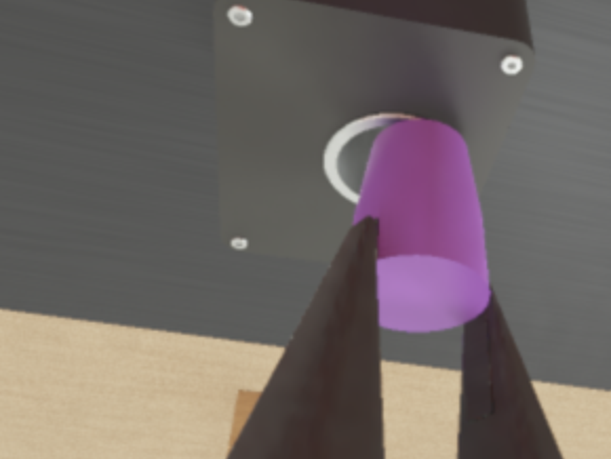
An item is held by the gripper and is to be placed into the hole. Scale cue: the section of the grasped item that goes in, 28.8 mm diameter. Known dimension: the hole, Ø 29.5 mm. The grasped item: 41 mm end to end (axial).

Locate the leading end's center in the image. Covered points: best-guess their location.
x=419, y=153

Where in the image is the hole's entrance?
x=394, y=167

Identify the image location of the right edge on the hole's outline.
x=452, y=169

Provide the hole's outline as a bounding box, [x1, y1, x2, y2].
[336, 125, 451, 205]

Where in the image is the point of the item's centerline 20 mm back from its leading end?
x=418, y=218

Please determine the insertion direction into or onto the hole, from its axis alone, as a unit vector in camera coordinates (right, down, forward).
[0.00, -0.79, 0.61]

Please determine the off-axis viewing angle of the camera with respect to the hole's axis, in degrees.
46.9

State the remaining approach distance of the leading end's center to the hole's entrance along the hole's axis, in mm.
1.5 mm

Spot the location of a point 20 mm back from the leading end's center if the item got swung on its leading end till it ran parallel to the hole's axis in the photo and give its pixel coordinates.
x=419, y=217

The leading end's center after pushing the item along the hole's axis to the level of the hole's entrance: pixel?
x=419, y=149

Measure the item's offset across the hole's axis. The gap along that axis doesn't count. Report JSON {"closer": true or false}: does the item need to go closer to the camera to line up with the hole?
{"closer": false}

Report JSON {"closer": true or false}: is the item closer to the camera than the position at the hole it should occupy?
{"closer": true}
